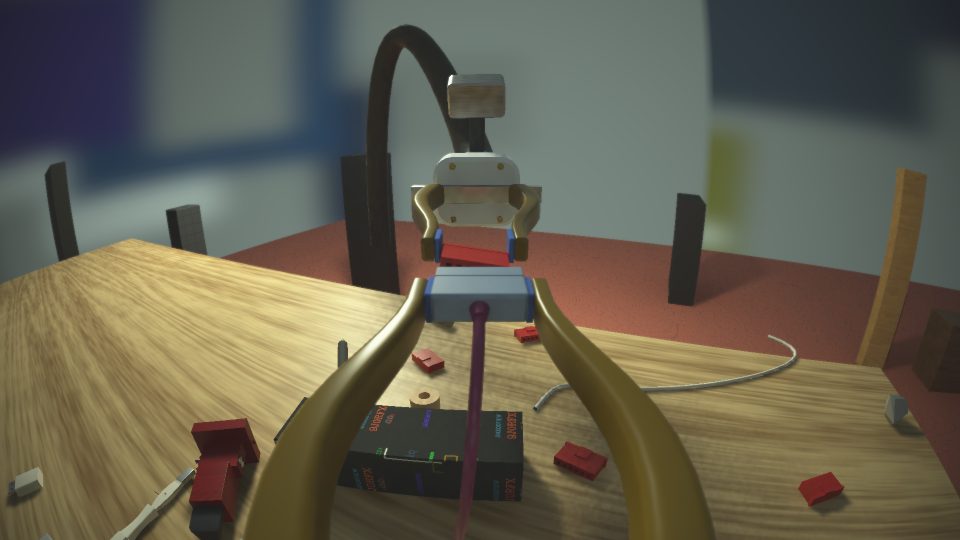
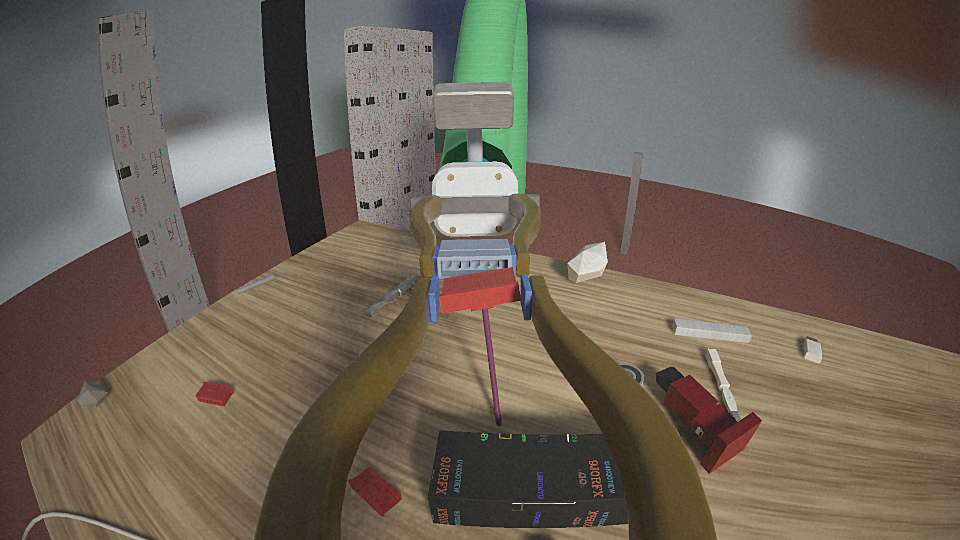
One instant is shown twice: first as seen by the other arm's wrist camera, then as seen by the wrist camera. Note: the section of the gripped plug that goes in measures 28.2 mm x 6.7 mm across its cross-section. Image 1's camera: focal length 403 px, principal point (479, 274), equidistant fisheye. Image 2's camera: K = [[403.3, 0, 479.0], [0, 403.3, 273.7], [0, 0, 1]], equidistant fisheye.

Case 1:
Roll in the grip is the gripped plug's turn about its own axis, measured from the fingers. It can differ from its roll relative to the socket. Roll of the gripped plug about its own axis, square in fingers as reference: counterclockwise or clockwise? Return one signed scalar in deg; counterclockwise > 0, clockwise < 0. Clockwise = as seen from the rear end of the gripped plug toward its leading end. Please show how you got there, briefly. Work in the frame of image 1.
Across its leading end, its midline runs from (439, 264) to (508, 274)
Square in the fingers, that would run from (439, 269) to (509, 269)
So it's rolled about 9° counterclockwise
Final answer: 9
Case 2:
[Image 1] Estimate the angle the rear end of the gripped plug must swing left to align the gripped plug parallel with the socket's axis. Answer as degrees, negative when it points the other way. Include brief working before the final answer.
Leading end at (474, 269)
10 mm back along its center line: (474, 260)
If it were straight, that would be at (474, 260)
The difference has a component of 0.0 px left
At about 2.33 px/mm, that's 0.0 / 2.33 = 0.0 mm
Its rear end leans asin(0.0 / 10) = 0° that way
Final answer: 0
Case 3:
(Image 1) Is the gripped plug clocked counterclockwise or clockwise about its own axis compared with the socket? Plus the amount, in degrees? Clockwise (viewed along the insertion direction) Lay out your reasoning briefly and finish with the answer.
Across its leading end, its midline runs from (439, 264) to (508, 274)
Matched to the socket, that would run from (439, 269) to (509, 269)
So it's rolled about 9° counterclockwise
Final answer: counterclockwise, 9°
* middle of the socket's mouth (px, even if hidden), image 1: (479, 279)
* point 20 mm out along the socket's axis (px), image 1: (479, 260)
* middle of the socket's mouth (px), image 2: (474, 268)
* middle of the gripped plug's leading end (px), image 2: (479, 279)
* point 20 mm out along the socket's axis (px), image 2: (474, 288)
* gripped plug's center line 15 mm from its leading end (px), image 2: (479, 296)
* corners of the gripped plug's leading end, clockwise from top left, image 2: (443, 278), (512, 266), (515, 281), (447, 292)
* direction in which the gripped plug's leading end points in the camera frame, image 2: [-0.01, -0.40, 0.92]
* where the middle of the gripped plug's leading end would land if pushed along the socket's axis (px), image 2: (479, 269)
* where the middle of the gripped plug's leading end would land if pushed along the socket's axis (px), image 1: (473, 280)
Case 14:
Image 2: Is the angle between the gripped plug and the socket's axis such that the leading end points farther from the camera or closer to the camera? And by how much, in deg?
0°
